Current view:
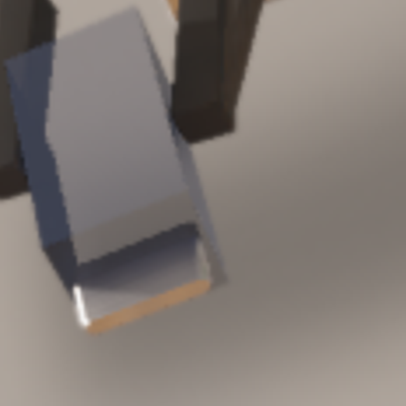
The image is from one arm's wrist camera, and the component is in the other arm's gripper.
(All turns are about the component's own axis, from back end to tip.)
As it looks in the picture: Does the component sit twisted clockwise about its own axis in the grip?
Yes

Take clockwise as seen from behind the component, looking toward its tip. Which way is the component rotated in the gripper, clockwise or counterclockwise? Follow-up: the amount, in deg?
8° counterclockwise

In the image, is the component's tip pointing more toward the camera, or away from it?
Toward

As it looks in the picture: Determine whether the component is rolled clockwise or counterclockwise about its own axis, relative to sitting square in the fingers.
Clockwise
